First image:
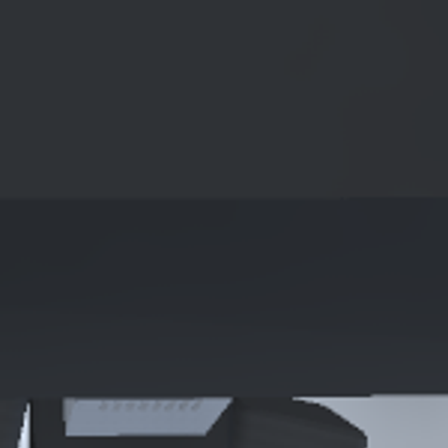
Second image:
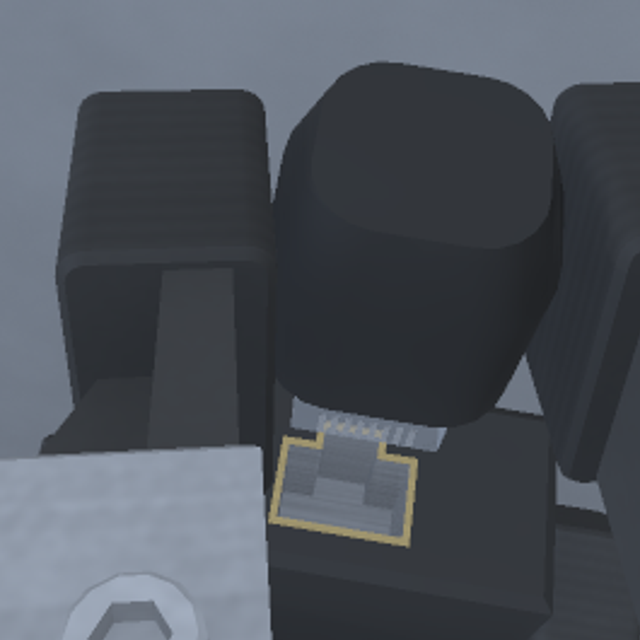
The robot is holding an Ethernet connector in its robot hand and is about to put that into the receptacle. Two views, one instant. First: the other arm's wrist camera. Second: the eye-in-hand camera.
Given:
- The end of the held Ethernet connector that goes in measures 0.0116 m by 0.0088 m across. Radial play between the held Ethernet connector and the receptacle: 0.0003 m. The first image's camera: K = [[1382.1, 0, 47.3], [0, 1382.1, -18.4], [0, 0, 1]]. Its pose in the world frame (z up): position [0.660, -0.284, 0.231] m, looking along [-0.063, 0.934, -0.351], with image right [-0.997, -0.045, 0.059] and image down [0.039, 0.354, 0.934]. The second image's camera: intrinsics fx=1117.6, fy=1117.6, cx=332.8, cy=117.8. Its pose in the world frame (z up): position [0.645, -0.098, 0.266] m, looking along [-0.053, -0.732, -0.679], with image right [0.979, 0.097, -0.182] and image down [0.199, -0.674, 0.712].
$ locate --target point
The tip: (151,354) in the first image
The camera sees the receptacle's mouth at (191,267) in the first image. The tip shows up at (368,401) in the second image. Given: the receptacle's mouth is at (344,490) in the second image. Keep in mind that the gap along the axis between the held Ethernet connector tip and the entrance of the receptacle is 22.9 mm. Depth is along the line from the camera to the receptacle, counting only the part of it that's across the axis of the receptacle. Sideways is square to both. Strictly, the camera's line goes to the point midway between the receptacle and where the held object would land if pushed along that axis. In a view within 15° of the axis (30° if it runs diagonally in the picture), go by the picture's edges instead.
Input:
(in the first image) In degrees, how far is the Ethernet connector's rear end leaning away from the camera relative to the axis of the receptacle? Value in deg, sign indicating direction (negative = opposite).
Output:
0
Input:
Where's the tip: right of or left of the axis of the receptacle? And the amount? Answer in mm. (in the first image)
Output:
0 mm
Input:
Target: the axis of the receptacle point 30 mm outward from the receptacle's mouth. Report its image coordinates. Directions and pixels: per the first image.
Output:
(142,375)
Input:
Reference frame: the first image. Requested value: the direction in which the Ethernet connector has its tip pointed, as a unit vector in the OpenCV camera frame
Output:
[0.04, -0.47, -0.88]
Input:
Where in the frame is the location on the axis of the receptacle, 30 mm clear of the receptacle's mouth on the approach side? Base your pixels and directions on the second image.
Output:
(377,365)
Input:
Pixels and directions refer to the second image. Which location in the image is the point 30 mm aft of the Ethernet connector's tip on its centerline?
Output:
(419,208)
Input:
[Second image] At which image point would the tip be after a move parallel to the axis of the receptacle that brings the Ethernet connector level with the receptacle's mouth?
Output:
(344,489)
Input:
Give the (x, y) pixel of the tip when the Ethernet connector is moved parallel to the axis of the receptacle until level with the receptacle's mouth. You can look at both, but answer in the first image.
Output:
(191,266)
